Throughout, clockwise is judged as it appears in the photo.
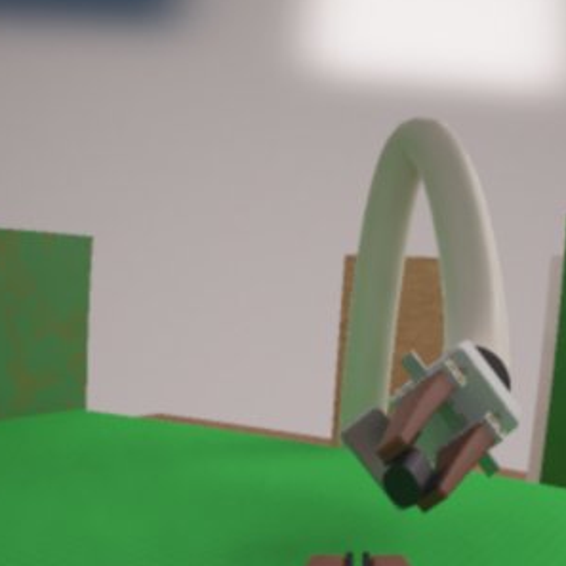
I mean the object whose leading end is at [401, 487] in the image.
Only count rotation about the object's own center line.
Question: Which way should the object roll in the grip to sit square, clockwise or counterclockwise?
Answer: Counterclockwise
